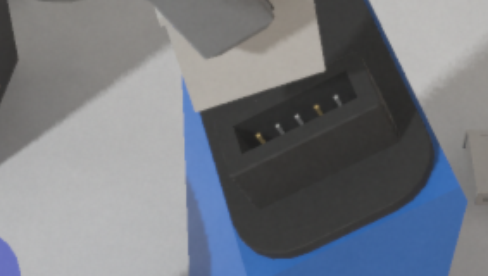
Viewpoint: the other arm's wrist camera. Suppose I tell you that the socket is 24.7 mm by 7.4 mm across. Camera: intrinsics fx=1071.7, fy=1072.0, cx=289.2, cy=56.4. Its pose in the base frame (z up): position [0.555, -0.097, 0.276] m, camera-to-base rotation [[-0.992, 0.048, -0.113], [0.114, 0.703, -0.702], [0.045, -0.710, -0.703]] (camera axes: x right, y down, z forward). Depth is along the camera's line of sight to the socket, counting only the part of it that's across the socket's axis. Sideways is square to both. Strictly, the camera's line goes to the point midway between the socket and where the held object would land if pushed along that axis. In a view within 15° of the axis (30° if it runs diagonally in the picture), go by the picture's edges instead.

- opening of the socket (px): [294, 112]
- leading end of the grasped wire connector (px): [255, 78]
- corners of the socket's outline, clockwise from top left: [232, 126], [345, 70], [357, 97], [241, 154]
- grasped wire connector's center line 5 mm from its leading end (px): [251, 61]
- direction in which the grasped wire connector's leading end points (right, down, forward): [0.13, 0.61, 0.78]
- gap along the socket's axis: 1.80 cm
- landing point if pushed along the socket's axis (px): [292, 131]
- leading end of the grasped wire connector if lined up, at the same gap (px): [258, 58]

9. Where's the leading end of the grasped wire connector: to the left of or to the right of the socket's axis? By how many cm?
0.24 cm left

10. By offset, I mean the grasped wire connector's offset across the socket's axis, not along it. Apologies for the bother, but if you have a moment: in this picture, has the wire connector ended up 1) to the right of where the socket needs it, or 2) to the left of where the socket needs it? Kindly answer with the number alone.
2

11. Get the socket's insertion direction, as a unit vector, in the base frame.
[-0.42, -0.07, -0.91]

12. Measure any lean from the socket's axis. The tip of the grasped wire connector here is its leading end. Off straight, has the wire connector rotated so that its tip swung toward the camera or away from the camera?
Away from the camera

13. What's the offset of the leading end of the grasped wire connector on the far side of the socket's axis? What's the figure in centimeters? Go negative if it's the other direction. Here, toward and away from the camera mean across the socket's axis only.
-0.38

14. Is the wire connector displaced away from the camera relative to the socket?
No

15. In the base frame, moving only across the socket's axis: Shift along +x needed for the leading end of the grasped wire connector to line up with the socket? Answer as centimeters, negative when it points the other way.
-0.08

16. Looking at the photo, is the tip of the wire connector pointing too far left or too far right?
It's pointing too far left.

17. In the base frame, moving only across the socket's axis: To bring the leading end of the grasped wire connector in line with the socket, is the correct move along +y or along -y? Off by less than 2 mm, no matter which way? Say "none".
-y
